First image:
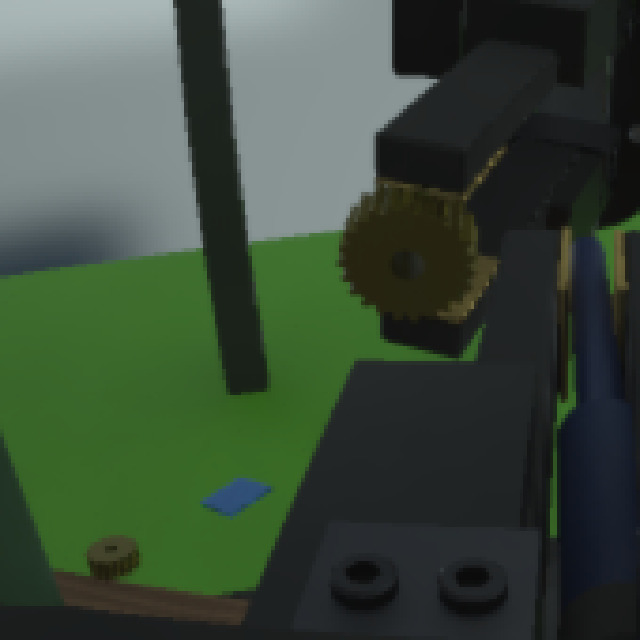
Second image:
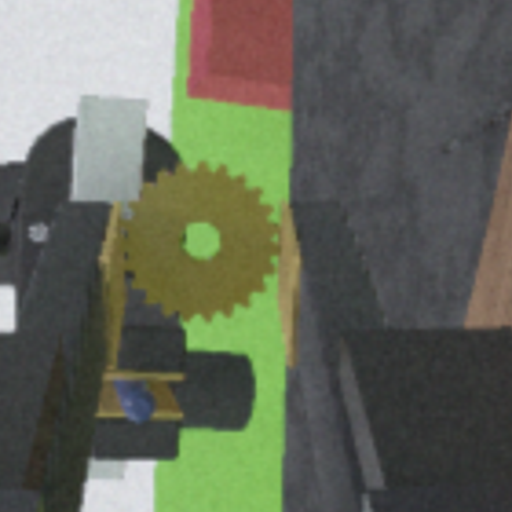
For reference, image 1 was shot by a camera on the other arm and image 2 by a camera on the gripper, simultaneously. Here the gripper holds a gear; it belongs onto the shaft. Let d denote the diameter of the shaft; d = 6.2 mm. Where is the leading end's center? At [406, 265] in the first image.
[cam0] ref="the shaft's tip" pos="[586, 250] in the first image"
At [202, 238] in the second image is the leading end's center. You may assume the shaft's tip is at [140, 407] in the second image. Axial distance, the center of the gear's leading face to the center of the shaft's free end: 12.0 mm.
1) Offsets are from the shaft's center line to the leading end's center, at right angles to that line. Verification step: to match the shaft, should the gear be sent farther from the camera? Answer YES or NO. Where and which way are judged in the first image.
NO

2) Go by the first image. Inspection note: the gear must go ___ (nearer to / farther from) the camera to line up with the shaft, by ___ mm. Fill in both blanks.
Nearer to, 12.2 mm

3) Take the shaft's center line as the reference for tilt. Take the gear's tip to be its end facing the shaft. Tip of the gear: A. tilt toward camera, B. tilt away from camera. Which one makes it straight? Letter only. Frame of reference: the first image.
A

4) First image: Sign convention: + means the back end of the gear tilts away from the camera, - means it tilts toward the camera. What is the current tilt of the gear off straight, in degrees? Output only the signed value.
-12

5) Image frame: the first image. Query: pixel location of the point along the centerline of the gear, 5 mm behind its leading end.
[409, 250]

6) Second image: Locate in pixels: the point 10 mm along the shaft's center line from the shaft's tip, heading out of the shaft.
[147, 422]

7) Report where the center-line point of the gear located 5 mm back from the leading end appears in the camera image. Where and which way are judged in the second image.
[200, 240]

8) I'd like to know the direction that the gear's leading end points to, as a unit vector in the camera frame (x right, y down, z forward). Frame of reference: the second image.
[-0.02, -0.04, 1.00]

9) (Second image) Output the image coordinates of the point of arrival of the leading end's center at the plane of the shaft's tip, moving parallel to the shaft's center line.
[190, 232]

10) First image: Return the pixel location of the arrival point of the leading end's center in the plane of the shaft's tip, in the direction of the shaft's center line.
[398, 291]

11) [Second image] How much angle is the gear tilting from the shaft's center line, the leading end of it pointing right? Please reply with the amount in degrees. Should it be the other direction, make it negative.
12

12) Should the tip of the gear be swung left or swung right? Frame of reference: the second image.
It should be swung left.
